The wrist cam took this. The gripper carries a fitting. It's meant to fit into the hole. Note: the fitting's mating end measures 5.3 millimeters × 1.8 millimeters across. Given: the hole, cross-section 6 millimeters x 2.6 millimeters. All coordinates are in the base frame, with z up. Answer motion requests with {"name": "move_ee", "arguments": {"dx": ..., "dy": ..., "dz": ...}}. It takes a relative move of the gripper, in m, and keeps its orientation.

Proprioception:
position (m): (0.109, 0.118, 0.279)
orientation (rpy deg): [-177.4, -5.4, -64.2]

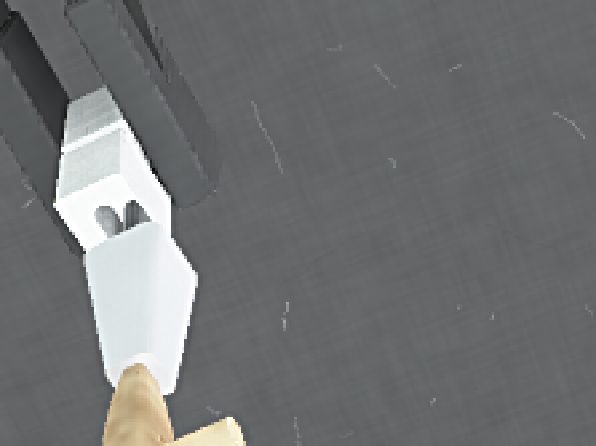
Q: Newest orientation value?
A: [-177.4, -5.4, -64.2]
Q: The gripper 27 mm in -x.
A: {"name": "move_ee", "arguments": {"dx": -0.027, "dy": 0.000, "dz": 0.000}}
